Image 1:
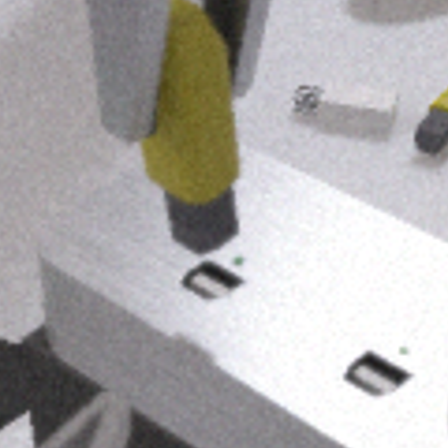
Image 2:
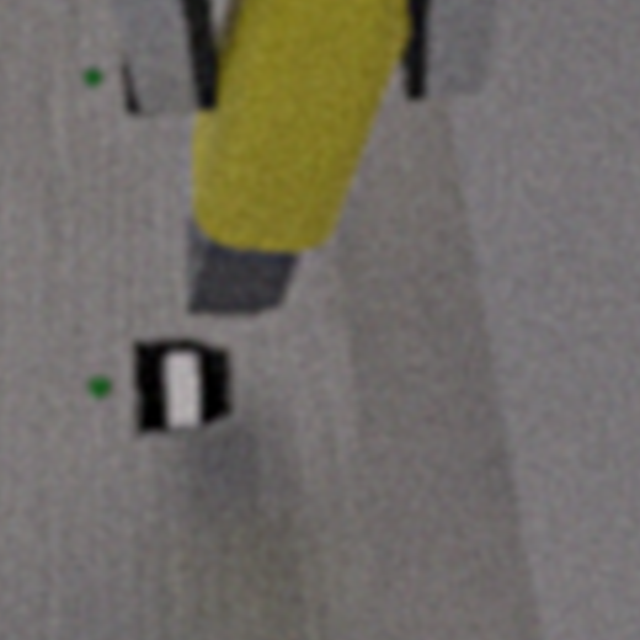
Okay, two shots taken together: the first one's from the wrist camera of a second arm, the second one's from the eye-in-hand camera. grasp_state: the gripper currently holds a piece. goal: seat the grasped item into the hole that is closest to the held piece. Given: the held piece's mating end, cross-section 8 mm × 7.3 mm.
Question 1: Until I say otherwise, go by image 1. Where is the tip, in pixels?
(203, 236)

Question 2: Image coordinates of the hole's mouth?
(210, 281)

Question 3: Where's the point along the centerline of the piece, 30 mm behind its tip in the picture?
(177, 71)

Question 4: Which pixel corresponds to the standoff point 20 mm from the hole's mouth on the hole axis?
(208, 174)

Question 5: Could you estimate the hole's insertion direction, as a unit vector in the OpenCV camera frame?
[0.00, 0.75, 0.66]

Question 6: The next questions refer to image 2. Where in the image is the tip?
(232, 274)

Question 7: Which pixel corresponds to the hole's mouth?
(183, 384)

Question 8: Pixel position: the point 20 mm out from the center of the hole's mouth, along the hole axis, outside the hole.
(185, 242)

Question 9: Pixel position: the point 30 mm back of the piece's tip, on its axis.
(313, 17)

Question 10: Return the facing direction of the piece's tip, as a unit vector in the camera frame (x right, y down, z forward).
[-0.17, 0.64, 0.75]

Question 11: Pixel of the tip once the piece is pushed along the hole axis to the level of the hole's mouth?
(228, 357)

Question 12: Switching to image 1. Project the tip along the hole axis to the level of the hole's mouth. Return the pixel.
(204, 299)

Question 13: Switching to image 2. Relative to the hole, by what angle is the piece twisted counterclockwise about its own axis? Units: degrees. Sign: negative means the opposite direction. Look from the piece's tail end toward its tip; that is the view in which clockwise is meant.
-3

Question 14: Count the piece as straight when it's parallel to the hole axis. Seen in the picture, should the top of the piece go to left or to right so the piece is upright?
left

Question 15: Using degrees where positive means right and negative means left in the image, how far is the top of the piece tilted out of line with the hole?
8°

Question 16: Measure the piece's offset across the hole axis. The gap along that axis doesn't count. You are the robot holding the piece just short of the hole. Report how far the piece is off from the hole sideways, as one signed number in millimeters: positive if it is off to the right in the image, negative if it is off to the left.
+3.6 mm

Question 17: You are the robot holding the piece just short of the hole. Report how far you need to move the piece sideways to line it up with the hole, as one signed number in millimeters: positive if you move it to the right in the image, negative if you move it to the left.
-3.6 mm

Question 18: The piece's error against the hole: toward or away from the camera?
Away

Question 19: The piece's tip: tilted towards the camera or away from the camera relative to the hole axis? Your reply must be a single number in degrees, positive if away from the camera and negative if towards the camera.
0

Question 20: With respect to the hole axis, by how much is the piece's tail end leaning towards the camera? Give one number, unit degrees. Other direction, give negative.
0
